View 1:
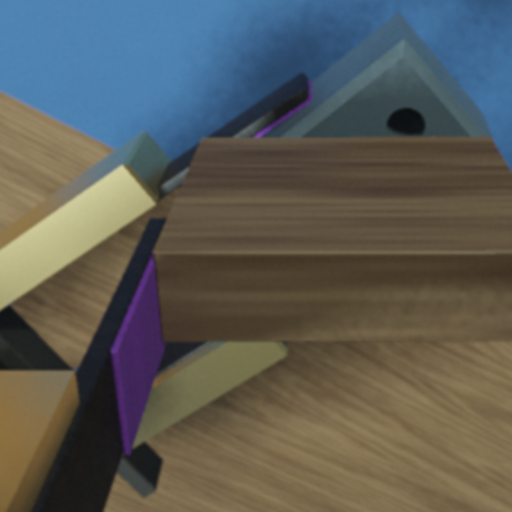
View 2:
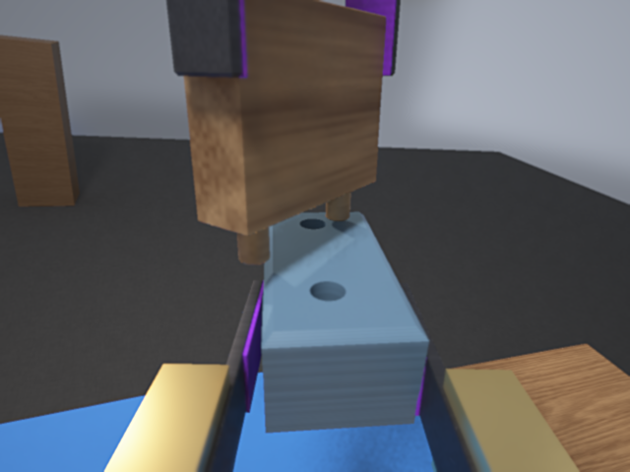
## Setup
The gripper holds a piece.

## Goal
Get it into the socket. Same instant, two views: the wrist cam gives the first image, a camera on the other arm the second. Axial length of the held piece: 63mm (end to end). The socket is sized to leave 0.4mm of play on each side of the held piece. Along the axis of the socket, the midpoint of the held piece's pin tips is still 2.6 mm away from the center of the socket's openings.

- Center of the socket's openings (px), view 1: (338,176)
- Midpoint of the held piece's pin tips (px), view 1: (344,152)
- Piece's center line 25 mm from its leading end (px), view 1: (347,197)
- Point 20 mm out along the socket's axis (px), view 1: (336,216)
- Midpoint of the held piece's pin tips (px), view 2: (301,236)
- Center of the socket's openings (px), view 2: (319,252)
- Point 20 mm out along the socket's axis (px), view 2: (321,188)
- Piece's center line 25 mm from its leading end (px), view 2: (301,154)
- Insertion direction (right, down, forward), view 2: [-0.02, 0.90, 0.43]
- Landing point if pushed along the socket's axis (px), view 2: (301,243)
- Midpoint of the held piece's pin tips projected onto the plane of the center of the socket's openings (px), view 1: (344,147)
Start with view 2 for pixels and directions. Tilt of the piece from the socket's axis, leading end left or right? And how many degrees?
1° right
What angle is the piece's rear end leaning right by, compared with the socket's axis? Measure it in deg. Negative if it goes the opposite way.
-1
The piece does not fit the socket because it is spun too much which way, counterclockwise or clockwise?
clockwise
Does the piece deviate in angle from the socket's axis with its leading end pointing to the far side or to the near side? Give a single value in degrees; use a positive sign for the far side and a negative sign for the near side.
-4
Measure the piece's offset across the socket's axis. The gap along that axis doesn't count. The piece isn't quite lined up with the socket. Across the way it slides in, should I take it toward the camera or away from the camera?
toward
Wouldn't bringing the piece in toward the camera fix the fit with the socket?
Yes
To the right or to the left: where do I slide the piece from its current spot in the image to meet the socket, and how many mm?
To the right, 5.5 mm
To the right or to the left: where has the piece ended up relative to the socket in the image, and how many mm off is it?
To the left, 5.5 mm
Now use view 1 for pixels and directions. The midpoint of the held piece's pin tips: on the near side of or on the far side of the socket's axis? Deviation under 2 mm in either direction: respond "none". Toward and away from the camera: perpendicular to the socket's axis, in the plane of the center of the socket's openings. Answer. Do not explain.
Near side
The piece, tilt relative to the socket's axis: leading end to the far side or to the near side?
Far side
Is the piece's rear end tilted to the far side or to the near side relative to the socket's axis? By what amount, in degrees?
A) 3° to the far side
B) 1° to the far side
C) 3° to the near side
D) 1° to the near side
C
